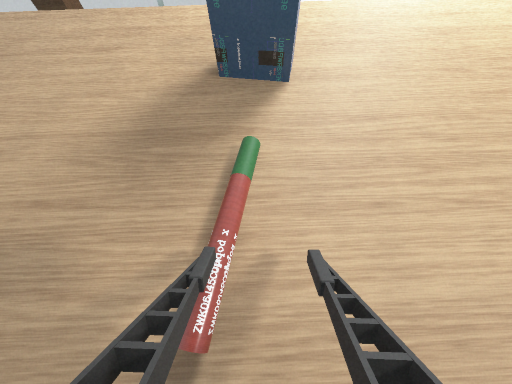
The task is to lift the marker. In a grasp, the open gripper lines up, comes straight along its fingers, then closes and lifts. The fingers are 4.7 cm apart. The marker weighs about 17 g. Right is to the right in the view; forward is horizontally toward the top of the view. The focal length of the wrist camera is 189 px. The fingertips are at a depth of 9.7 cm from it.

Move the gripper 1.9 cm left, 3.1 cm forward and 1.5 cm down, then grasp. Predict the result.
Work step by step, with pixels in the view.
Open fingertips: (197, 212) and (267, 213)
Their height above the table: 0.8 cm
Way in: clear.
The fingers overlap it by 1.5 cm from their tips.
Width at the pads: 1.6 cm
Once gripped, the pads press on it about 10° from head-on.
Weight: about 17 g
Center of mass: (230, 215)
The pads can hold that.
Answer: It's held firmly, and lifts cleanly.
